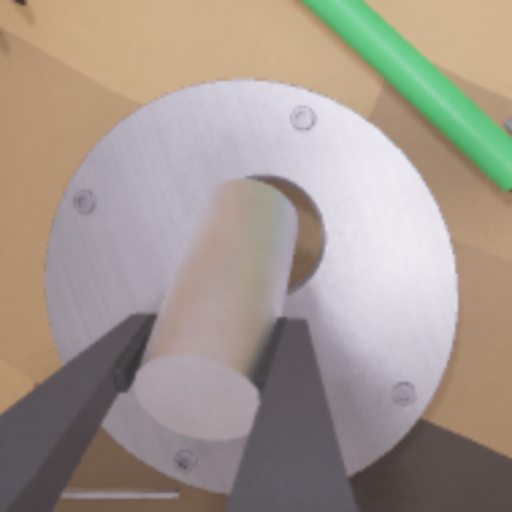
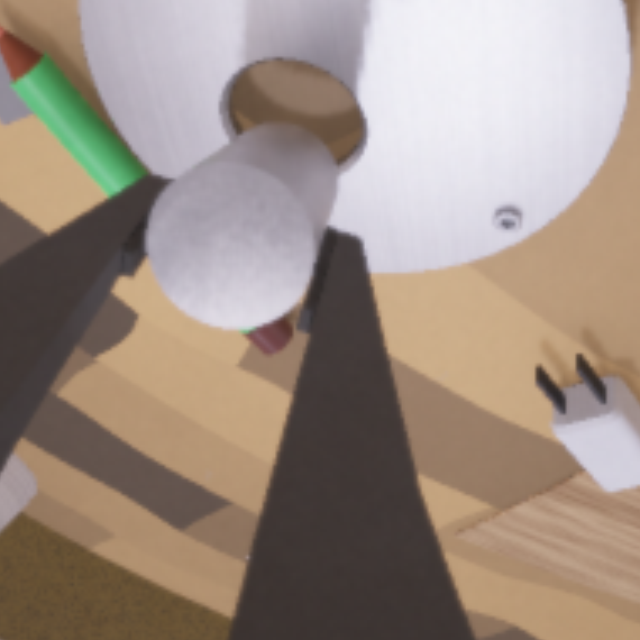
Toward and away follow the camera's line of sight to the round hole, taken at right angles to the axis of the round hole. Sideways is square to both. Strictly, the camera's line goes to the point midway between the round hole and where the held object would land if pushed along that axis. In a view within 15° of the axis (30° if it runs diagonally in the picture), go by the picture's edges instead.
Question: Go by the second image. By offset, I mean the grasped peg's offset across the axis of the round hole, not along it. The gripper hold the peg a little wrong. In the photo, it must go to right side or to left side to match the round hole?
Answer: Left side
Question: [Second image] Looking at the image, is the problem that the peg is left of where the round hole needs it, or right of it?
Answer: It's right of it.
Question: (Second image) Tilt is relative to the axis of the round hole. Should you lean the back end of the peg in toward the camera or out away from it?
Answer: away
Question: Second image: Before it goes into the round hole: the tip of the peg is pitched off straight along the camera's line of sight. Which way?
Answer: Away from the lens
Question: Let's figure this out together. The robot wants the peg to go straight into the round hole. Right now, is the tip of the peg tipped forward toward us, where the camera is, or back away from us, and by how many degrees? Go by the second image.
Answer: Back away from us, 32 degrees.
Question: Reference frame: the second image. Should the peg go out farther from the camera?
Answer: No
